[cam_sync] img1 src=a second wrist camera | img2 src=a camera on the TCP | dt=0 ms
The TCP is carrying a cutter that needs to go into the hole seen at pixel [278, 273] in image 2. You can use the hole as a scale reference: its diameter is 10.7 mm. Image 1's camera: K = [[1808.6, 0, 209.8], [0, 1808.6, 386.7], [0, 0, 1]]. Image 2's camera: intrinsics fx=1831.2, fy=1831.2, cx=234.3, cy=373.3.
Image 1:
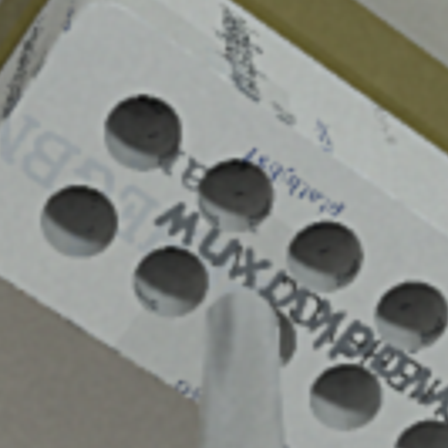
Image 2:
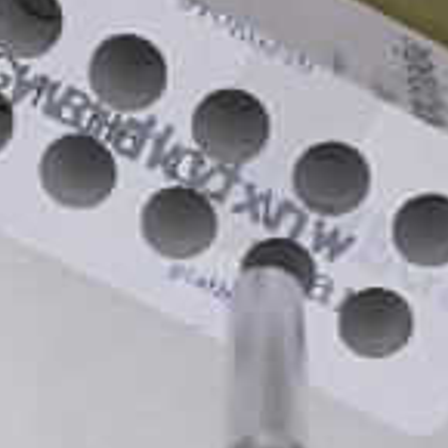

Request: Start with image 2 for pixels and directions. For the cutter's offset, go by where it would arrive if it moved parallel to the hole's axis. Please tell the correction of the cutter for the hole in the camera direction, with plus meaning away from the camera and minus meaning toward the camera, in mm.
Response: +7 mm
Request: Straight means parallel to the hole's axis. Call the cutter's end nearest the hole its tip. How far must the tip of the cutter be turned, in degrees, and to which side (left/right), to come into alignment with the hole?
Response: 2 degrees, right
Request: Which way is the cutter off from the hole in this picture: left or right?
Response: left
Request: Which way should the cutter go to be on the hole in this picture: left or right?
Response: right
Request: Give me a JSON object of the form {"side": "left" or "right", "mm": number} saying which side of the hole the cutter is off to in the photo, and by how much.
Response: {"side": "left", "mm": 1}
